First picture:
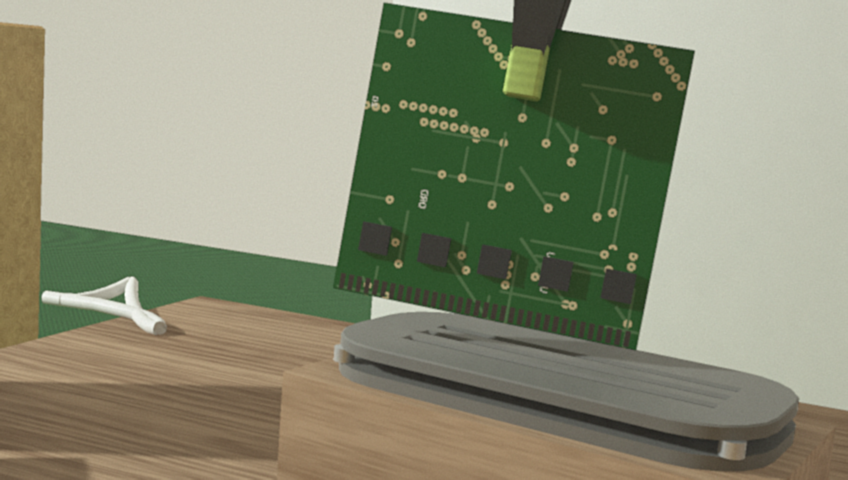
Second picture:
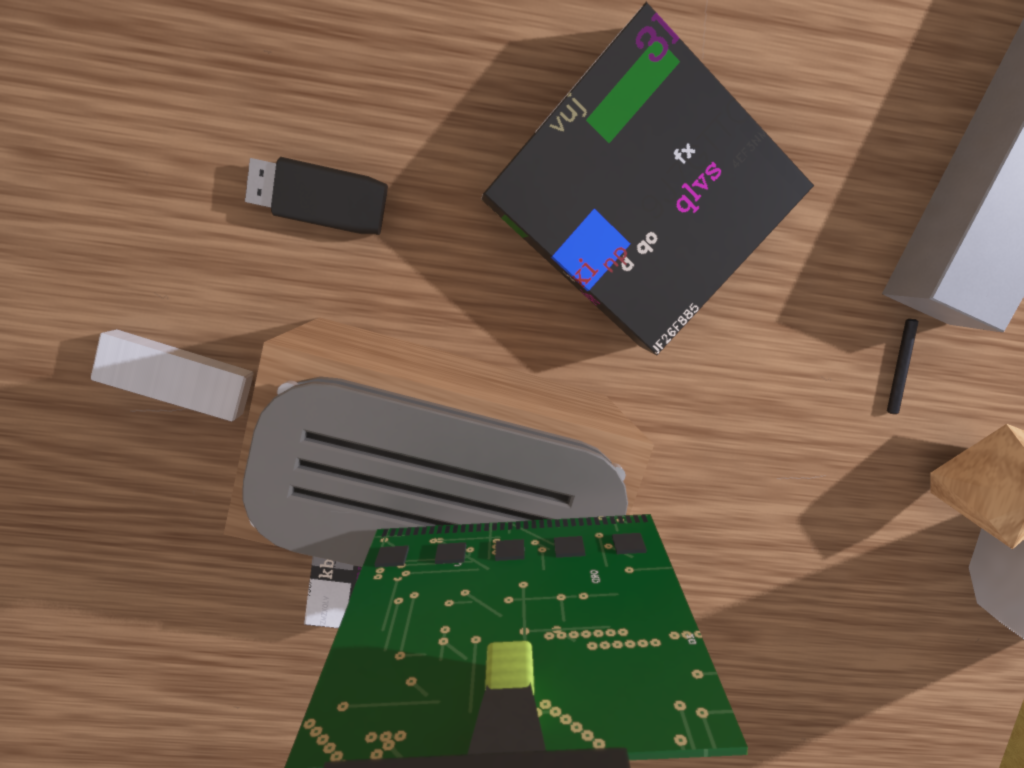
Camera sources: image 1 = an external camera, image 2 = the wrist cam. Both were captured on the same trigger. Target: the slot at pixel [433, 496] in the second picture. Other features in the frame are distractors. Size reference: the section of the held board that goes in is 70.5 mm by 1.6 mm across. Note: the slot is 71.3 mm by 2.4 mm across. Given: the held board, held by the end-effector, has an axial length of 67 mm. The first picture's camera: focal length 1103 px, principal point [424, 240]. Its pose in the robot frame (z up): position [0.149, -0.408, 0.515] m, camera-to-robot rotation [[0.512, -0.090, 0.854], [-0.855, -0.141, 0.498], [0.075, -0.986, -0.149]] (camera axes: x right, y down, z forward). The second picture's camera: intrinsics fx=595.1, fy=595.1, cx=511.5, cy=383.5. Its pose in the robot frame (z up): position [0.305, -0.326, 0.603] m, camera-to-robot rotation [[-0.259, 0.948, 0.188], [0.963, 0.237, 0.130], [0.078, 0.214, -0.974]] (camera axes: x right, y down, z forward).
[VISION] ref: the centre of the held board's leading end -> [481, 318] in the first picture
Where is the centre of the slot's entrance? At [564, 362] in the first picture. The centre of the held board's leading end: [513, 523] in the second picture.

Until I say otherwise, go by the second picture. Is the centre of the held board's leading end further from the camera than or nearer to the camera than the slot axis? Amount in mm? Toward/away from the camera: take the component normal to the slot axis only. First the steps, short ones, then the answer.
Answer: The second picture: leading end at [513, 523], slot at [433, 496]
The first picture: leading end at [481, 318], slot at [564, 362]
Let g be the gap along the axis, d the offset away from the second picture's camera, and s the offset to the right in the second picture
s ≈ 20.4 mm
In the second picture it looks 4.7 mm out along the axis: 0.39 g + 0.91 d - 0.15 s = 4.7
In the first picture it looks 7.7 mm out along the axis: 0.97 g + 0.24 d + 0.03 s = 7.7
Solving: g = 5.8 mm, d = 6.0 mm
Answer: 6.0 mm further
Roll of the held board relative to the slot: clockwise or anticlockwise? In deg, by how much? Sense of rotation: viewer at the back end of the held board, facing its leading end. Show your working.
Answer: Across its leading end, its midline runs from [382, 530] to [644, 516]
Matched to the slot, that would run from [384, 490] to [636, 555]
So it's rolled about 20° anticlockwise
Answer: 20 degrees anticlockwise
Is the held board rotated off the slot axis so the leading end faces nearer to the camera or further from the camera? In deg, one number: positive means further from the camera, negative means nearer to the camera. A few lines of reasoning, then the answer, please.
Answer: If it were straight, the held board would be seen about 26° from end-on
It's seen about 32° from end-on
Its back end leans 32 - 26 = 6° further from the camera, so its leading end points nearer to the camera
Answer: -6
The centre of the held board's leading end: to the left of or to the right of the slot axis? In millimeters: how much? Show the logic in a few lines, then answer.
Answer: Leading end at [513, 523], slot at [433, 496]
Gap along the axis ≈ 5.9 mm
Pushed straight in, it lands at [511, 513]
Its miss has a component of 77.1 px to the right
Scale that way ≈ 3.78 px/mm
Offset = 77.1 / 3.78 = 20.4 mm
Answer: 20.4 mm right
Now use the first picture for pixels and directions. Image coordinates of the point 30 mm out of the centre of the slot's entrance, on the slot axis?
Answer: [577, 226]
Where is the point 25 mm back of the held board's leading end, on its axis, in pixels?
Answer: [501, 210]
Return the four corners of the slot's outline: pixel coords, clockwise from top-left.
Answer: [425, 333], [431, 331], [724, 395], [720, 397]
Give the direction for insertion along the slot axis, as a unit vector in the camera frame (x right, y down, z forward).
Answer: [-0.07, 0.99, 0.15]
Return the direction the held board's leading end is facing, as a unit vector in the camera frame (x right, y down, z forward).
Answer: [-0.18, 0.98, 0.06]
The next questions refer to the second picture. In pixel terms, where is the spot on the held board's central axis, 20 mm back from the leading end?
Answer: [513, 571]
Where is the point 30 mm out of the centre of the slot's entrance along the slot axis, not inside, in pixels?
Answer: [426, 552]
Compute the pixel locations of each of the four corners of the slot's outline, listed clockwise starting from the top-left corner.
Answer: [301, 460], [561, 522], [558, 530], [299, 469]
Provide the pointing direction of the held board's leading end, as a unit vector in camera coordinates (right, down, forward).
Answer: [0.00, -0.32, 0.95]
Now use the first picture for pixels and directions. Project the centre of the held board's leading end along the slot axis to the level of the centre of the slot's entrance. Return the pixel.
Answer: [478, 343]
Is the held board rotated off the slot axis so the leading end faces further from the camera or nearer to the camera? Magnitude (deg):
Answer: 6 degrees nearer
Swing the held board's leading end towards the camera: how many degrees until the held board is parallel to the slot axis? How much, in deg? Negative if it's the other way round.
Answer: -6
